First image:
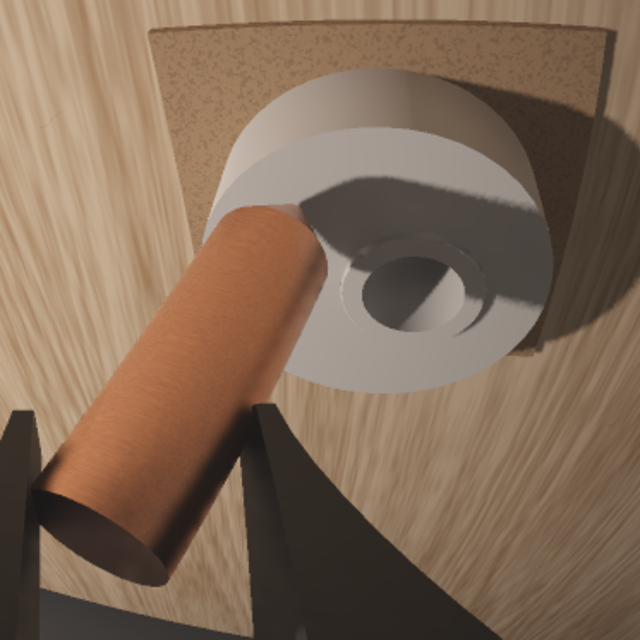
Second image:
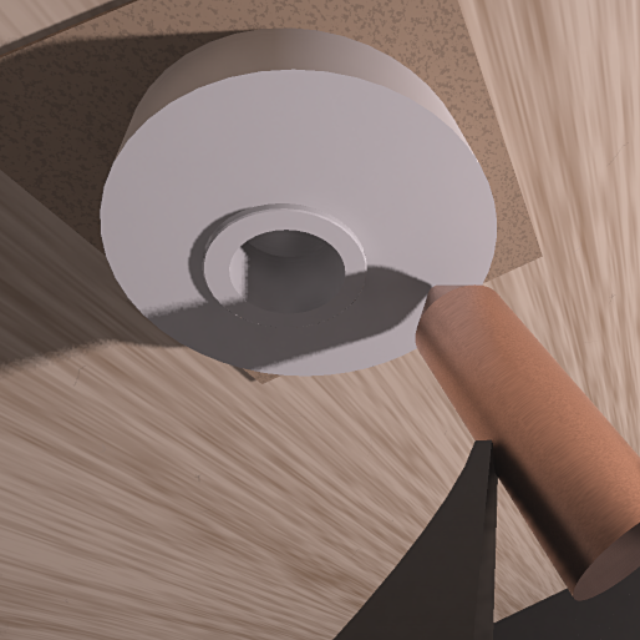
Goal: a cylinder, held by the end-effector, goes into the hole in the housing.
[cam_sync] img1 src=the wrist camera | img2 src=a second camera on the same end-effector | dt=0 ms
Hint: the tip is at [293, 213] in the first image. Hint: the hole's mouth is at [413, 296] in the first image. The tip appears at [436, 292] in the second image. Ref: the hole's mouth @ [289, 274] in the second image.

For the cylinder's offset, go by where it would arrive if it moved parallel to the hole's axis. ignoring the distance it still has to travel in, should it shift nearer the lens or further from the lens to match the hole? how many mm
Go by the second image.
nearer the lens, 16 mm
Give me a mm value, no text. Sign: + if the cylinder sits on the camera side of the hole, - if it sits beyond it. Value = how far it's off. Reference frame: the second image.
-16
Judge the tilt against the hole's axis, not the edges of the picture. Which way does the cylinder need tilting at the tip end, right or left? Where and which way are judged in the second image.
Right
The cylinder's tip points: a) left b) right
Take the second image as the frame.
a
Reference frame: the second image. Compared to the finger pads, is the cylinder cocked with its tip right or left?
left
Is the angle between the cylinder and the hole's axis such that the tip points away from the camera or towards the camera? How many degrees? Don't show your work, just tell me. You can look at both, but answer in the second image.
away, 2°
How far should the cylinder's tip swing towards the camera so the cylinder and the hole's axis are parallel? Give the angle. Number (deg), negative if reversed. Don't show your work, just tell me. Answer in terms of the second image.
2
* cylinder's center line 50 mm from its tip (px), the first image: [210, 357]
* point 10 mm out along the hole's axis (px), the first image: [413, 324]
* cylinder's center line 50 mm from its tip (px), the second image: [518, 402]
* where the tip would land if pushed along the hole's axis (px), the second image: [436, 291]
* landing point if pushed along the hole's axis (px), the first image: [293, 211]
